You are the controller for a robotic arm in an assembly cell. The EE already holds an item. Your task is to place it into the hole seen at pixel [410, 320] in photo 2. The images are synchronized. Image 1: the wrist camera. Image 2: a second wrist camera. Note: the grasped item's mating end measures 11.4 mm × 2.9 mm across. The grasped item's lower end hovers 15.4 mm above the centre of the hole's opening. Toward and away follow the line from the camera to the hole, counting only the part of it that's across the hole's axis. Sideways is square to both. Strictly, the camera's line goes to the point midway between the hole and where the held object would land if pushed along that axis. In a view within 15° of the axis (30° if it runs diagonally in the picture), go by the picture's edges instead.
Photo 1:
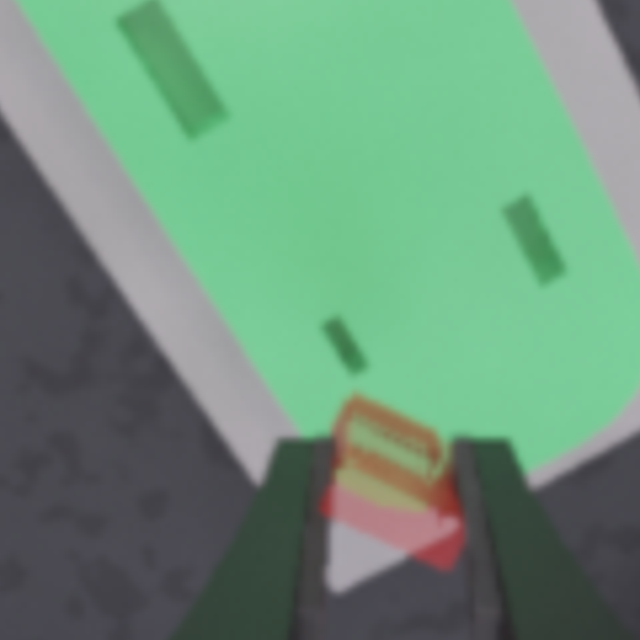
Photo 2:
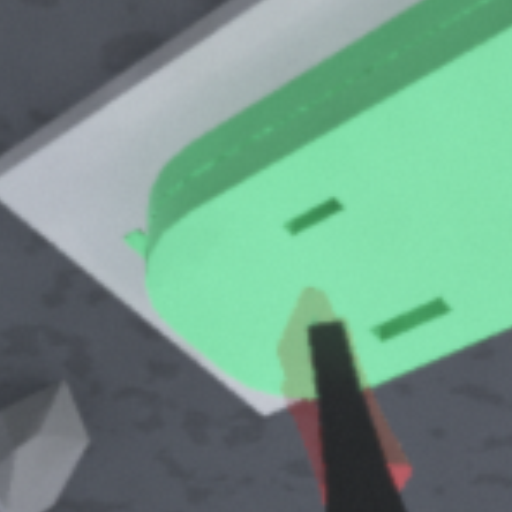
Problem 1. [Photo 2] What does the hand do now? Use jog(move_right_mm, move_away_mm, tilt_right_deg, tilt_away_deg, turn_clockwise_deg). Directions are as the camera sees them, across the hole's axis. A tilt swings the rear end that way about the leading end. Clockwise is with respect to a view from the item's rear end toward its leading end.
jog(16.0, 21.7, -12, 7, 34)
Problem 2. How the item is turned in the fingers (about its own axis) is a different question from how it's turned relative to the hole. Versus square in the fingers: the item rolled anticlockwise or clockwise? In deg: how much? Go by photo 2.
26° clockwise
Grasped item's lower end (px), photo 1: (390, 419)
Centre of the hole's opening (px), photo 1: (534, 241)
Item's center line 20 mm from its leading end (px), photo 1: (392, 471)
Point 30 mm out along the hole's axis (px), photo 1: (606, 331)
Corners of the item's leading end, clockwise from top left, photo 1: (355, 390), (435, 428), (424, 448), (345, 410)
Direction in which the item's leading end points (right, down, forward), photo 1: [0.00, -0.23, 0.97]
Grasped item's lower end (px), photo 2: (298, 318)
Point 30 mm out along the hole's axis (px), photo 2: (432, 479)
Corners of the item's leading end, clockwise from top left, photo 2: (303, 286), (322, 288), (294, 349), (276, 347)
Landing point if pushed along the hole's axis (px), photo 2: (293, 237)
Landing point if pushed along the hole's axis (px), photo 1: (373, 366)
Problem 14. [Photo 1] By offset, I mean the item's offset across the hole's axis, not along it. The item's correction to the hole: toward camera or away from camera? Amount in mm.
Toward camera, 5.2 mm.
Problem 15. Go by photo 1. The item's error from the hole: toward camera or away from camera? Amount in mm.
Away from camera, 5.2 mm.
